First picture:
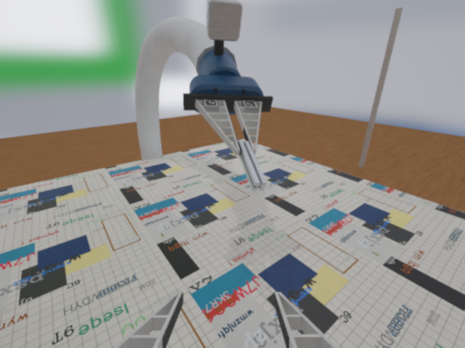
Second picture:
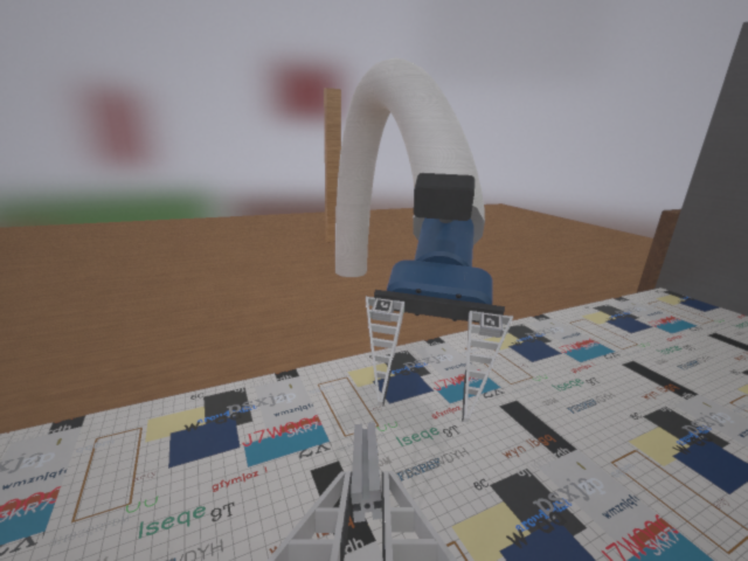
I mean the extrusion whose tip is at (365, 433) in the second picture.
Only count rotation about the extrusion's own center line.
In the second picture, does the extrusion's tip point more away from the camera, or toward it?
Away

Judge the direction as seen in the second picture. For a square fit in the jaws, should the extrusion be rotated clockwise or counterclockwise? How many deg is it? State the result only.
Clockwise, 5.9 deg

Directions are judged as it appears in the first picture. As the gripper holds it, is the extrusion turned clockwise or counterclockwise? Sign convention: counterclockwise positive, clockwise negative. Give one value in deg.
-5.9

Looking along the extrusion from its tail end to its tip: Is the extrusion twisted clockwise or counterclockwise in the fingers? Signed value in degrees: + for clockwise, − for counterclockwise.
-5.9
